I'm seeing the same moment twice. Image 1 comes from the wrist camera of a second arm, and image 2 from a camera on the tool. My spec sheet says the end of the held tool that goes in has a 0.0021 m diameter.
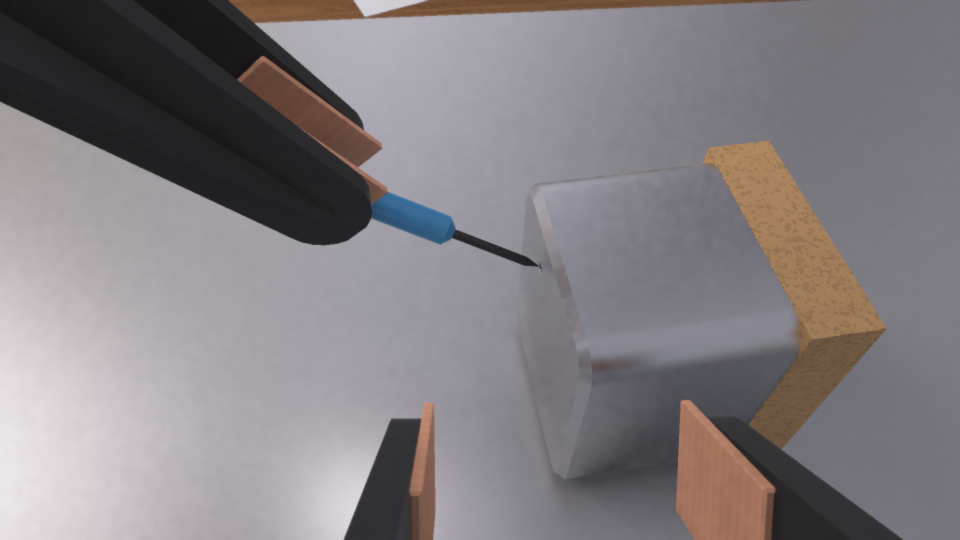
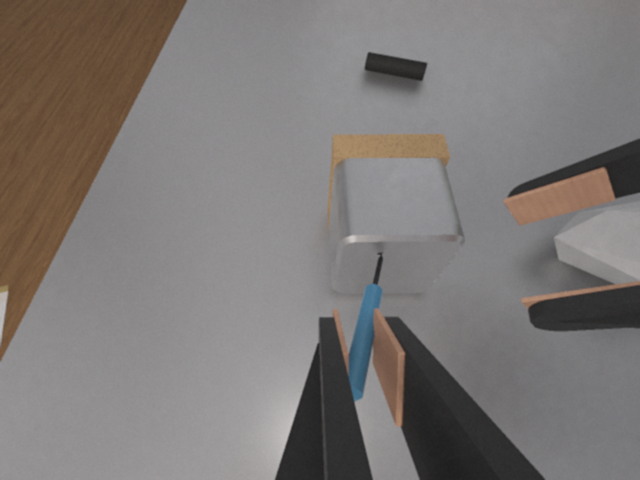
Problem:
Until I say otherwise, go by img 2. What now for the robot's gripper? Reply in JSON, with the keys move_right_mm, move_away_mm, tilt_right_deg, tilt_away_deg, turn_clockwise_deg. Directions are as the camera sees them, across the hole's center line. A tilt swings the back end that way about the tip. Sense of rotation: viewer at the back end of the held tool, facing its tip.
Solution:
{"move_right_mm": -0.6, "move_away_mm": 0.9, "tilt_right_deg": 12, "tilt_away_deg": 26, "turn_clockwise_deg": 0}
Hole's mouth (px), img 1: x=539, y=267
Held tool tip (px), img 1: x=538, y=266
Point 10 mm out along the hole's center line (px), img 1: x=497, y=272
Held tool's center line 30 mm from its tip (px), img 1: x=415, y=219
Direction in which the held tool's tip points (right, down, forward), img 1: [0.92, 0.34, 0.19]
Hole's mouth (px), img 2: x=380, y=254
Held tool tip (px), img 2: x=381, y=254
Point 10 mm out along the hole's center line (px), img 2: x=382, y=275
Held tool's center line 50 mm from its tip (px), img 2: x=361, y=348
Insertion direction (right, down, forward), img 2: [-0.01, -0.87, 0.49]
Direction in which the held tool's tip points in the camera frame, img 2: [0.29, -0.59, 0.76]
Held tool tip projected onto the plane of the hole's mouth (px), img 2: x=381, y=253
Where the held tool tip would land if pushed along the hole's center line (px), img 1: x=540, y=265
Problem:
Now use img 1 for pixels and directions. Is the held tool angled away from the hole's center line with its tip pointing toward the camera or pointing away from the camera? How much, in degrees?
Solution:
Away, 7°
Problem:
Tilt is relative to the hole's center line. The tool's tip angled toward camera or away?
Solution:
away
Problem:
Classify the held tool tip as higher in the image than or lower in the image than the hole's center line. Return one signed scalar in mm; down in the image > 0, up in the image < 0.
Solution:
-0.3
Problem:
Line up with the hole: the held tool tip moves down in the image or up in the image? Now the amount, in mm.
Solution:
Down, 0.3 mm
